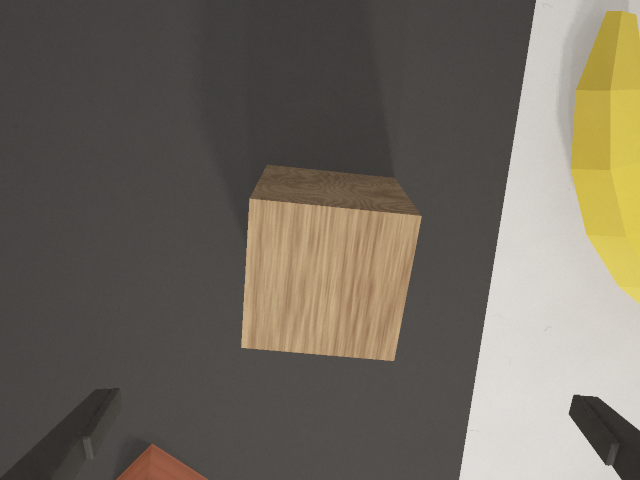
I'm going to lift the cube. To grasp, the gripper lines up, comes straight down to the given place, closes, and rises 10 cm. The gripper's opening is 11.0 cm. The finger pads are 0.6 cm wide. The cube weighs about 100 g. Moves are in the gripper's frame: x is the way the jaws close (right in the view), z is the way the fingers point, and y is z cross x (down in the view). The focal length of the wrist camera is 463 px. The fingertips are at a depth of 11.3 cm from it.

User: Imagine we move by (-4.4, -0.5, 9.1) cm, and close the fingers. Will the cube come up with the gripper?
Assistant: No.
